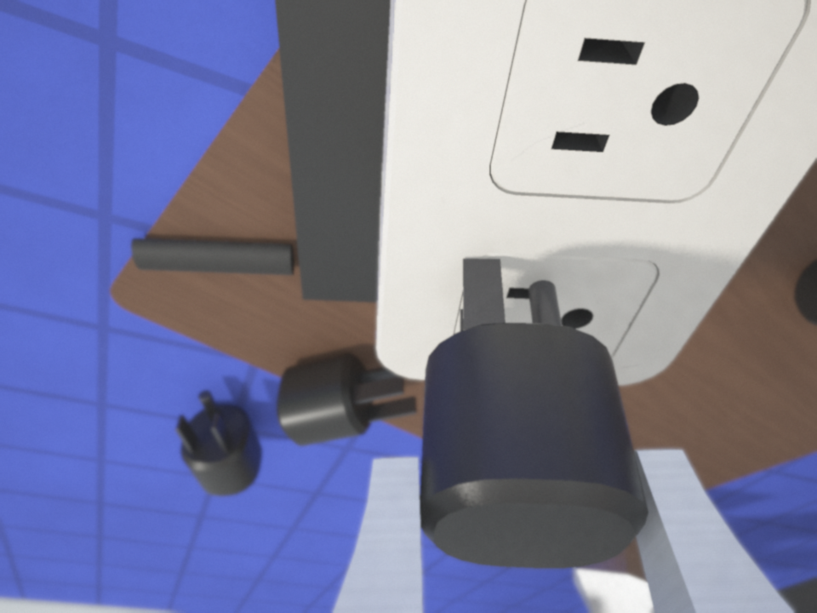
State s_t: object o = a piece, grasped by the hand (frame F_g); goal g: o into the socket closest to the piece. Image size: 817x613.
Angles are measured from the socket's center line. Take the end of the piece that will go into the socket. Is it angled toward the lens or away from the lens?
Away from the lens

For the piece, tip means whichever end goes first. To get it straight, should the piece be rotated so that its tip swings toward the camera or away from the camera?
Toward the camera

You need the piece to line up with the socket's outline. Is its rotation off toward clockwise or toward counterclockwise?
It's off toward counterclockwise.

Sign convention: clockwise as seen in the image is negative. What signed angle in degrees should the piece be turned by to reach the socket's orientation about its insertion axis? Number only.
-6.3

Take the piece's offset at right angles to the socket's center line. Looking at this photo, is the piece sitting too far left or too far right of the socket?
It's sitting too far left.

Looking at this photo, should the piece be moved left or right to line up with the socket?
It should be moved right.

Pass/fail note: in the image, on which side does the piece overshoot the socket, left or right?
Left

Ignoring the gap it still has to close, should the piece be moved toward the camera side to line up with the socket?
No

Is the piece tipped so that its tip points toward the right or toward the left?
Its tip points toward the right.

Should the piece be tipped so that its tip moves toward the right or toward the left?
Its tip should move toward the left.

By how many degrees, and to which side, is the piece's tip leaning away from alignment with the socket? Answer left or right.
3.8 degrees, right
